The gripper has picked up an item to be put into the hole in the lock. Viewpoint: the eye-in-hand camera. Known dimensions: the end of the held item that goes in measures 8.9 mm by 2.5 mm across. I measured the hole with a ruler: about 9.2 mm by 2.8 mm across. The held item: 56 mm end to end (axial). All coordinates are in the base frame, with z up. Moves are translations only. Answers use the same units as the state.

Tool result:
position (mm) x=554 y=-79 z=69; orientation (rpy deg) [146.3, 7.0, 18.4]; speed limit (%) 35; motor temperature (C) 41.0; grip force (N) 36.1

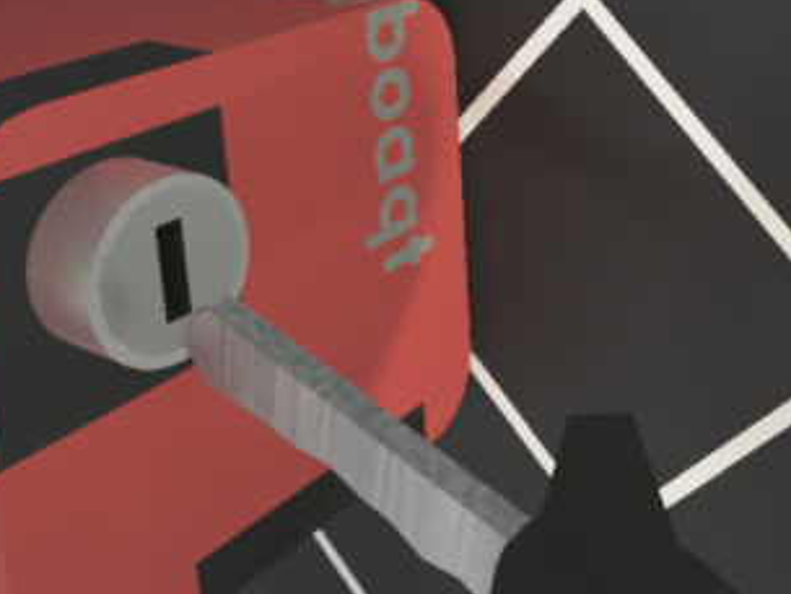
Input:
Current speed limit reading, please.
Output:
35%
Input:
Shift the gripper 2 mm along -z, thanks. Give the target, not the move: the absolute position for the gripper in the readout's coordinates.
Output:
x=554 y=-79 z=67
